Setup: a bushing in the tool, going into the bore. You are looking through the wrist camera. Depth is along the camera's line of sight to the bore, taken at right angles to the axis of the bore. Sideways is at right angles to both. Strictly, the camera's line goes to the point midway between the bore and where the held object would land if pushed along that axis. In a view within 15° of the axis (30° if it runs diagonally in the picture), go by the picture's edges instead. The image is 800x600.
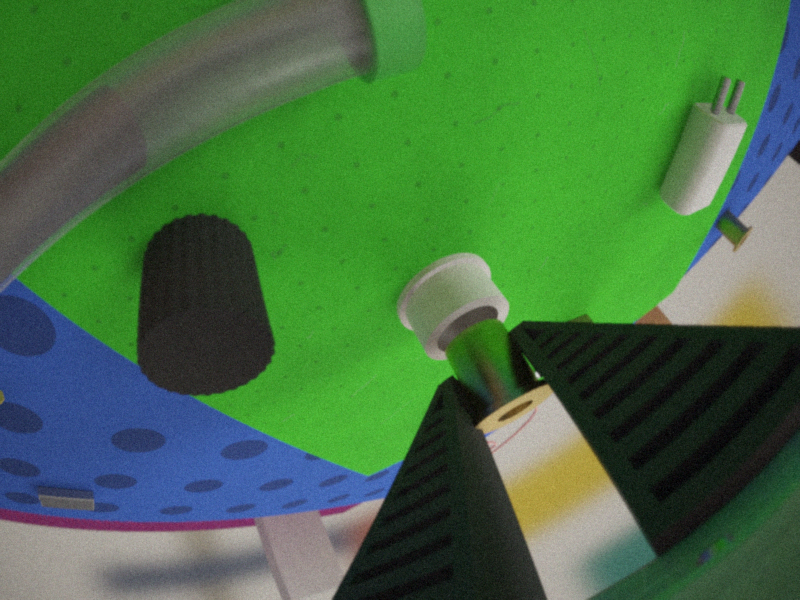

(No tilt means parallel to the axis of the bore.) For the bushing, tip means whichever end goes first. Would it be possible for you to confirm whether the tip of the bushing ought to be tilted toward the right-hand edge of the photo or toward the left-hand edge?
It ought to be tilted toward the left-hand edge.
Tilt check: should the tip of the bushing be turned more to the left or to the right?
left
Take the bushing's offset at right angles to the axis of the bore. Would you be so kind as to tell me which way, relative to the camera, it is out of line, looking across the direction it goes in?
Away from the camera
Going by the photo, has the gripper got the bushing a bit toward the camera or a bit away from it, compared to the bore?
A bit away from the camera, 2 mm.
